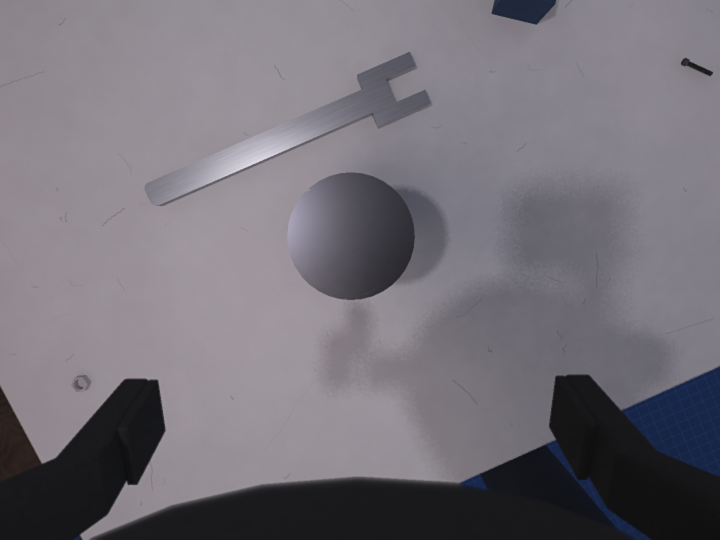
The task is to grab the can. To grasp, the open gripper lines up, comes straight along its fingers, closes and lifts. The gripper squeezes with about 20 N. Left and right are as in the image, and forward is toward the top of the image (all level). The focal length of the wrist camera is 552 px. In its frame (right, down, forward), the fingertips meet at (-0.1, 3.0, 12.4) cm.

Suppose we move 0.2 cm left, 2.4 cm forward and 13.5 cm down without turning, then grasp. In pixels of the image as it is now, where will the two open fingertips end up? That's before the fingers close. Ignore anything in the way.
(257, 258) and (444, 256)

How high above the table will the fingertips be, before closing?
10.8 cm

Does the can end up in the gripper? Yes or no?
Yes

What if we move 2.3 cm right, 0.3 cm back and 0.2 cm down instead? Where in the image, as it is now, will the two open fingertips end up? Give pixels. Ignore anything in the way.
(269, 415) and (649, 411)

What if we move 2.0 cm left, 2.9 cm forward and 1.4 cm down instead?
(97, 268) and (453, 265)
